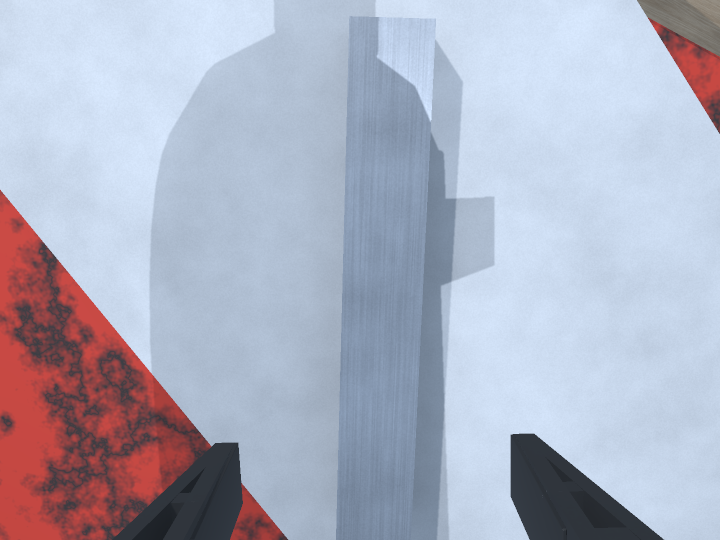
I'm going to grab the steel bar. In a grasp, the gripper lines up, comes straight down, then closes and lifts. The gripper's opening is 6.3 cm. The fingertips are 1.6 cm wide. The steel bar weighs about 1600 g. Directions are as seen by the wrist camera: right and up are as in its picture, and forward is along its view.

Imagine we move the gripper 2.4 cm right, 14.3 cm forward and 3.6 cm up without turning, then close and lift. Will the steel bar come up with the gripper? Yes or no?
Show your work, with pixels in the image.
Open fingertips: (351, 293) and (485, 289)
Their height above the table: 1.2 cm
Way in: a finger hits the steel bar at (349, 282).
Answer: No

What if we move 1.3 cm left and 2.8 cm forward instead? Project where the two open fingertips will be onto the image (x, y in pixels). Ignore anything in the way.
(215, 439) and (439, 432)
